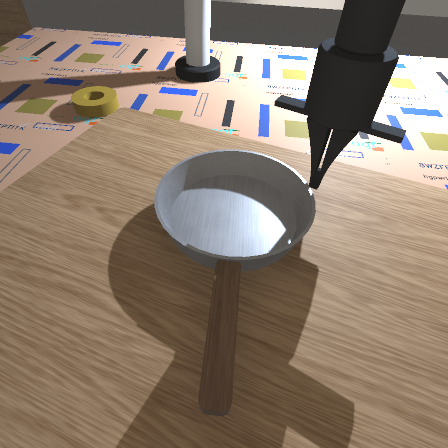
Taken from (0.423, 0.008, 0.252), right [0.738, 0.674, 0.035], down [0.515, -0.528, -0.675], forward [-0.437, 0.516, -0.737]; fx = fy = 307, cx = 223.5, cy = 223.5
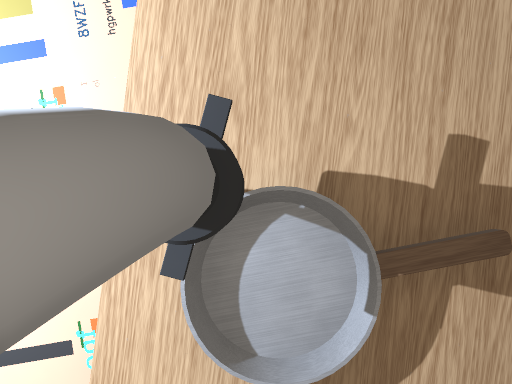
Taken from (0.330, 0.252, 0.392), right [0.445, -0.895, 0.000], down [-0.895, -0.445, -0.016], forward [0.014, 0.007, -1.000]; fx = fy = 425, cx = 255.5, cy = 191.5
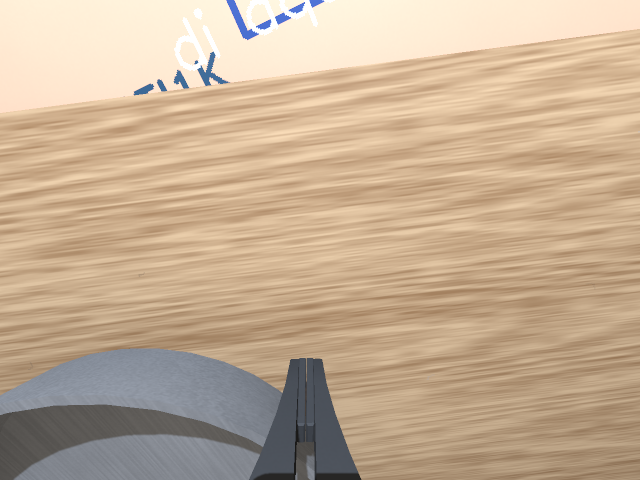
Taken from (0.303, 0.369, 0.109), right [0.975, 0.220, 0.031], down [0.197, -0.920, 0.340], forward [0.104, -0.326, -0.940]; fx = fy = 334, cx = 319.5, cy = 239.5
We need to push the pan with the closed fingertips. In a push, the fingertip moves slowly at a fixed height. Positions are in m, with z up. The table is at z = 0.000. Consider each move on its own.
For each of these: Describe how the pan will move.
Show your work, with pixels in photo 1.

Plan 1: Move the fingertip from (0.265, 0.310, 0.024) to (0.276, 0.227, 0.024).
Center of mass: (233, 215)
Path: (286, 156) to (252, 190)
Looking along the push, its line passes 0.002 m left of the center of mass.
That leaves almost no lever to turn it.
Answer: It slides along with almost no turn.

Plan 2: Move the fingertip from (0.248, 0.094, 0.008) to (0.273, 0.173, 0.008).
Center of mass: (233, 215)
Path: (142, 254) to (217, 224)
Looking along the push, its line passes 0.002 m right of the center of mass.
That leaves almost no lever to turn it.
Answer: It slides along with almost no turn.
